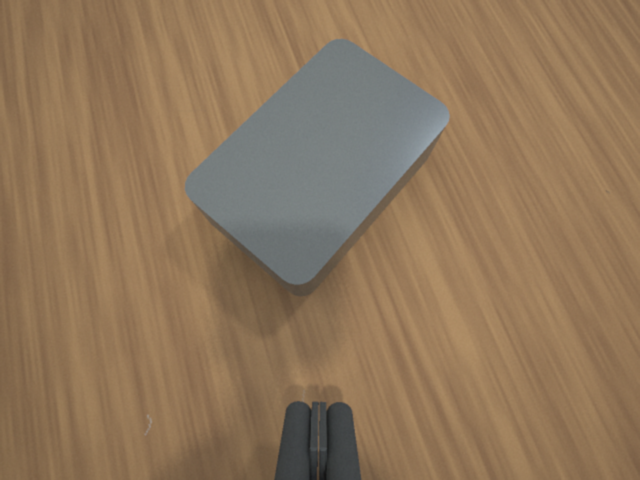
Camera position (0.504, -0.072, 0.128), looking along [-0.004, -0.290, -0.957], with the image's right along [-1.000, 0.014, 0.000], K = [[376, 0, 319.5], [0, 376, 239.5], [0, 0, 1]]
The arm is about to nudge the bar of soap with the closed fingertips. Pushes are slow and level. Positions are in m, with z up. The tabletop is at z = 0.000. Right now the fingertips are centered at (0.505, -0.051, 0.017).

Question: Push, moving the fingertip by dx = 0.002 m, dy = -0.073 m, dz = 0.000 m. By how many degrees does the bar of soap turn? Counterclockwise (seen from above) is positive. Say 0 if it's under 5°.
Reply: -13

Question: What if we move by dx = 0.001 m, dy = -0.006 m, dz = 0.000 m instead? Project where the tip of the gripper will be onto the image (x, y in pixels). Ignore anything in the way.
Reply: (316, 412)

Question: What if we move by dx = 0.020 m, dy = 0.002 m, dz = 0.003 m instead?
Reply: (242, 449)

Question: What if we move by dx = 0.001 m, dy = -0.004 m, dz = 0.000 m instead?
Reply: (314, 419)

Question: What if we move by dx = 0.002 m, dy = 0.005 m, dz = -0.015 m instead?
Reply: (313, 443)

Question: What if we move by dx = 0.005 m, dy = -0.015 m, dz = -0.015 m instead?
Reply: (301, 372)
